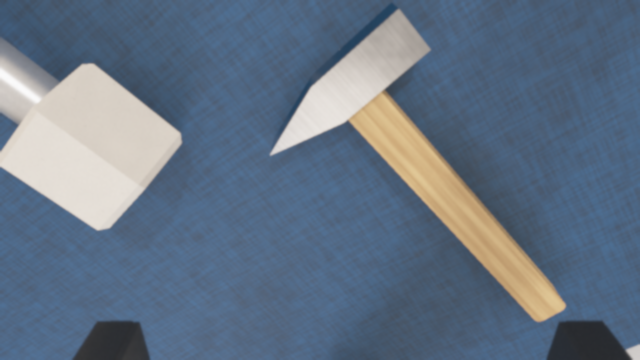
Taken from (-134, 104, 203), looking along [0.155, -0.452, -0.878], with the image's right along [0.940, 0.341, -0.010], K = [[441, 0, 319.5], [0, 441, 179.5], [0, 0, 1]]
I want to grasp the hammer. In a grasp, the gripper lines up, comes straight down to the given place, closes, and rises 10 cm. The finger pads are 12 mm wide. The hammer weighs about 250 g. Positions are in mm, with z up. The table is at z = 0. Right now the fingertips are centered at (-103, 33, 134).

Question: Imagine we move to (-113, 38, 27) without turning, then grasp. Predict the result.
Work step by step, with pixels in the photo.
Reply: Open fingertips: (213, 126) and (424, 124)
Their height above the table: 27 mm
Way in: clear.
Between the pads: nothing. They close 6 mm short of it.
Answer: The fingers miss it, and close on air.
